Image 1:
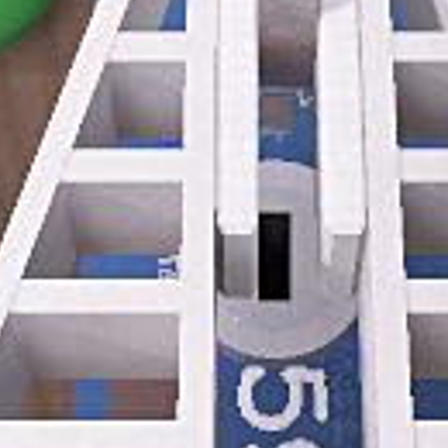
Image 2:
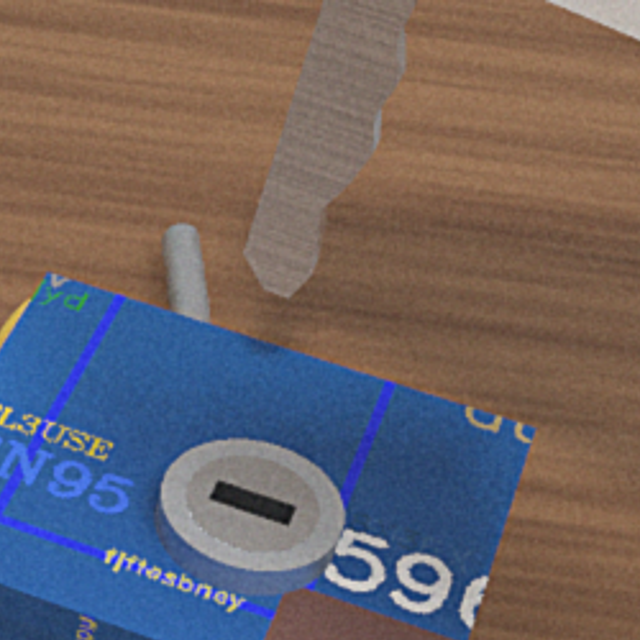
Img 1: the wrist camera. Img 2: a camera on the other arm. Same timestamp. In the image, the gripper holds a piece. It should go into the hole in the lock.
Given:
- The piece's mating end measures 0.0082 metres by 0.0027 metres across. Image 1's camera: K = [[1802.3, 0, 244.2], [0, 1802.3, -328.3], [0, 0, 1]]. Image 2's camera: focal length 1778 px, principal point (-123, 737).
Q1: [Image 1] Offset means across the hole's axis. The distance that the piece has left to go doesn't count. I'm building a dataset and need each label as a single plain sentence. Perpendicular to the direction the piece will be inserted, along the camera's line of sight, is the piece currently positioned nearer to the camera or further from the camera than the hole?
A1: It is positioned further from the camera.
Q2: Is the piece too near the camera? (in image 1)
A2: No
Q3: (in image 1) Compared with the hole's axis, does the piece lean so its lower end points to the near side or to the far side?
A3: Far side
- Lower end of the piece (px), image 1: (275, 119)
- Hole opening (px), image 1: (274, 256)
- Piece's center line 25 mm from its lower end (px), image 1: (279, 11)
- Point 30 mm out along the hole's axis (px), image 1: (279, 147)
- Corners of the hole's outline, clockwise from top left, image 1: (257, 211), (290, 211), (291, 301), (257, 301)
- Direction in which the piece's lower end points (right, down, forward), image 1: [0.00, 0.54, 0.84]
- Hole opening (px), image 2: (252, 503)
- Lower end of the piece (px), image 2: (280, 285)
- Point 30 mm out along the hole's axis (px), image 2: (323, 272)
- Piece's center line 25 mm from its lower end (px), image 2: (363, 45)
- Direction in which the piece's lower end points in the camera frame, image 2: [-0.09, 0.59, 0.80]
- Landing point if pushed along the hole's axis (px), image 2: (220, 493)
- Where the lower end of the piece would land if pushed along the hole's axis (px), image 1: (271, 221)
